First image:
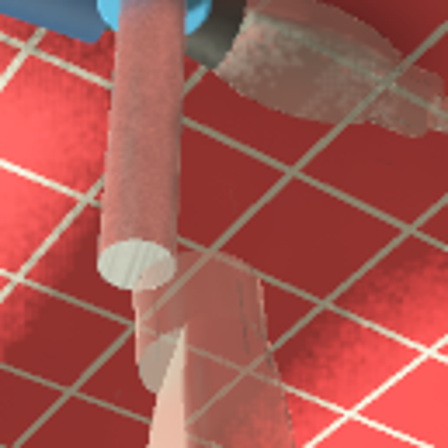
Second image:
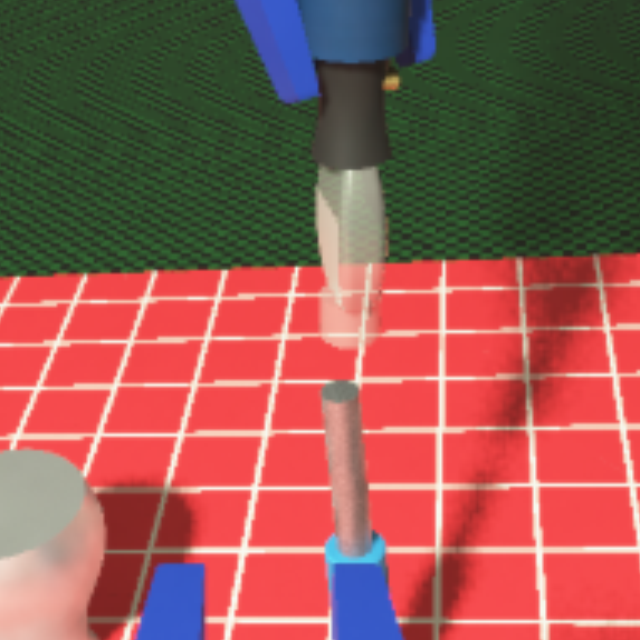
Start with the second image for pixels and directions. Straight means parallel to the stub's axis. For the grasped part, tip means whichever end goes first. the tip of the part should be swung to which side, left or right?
right
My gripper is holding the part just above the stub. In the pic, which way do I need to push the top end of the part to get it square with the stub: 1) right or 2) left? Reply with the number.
2
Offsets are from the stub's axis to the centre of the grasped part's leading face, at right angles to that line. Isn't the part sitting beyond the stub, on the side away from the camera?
Yes
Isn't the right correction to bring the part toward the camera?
Yes
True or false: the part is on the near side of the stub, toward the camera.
False
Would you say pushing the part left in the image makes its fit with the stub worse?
No
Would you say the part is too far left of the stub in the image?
No
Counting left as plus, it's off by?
-3.2 mm
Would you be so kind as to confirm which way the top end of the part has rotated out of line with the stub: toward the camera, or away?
Away
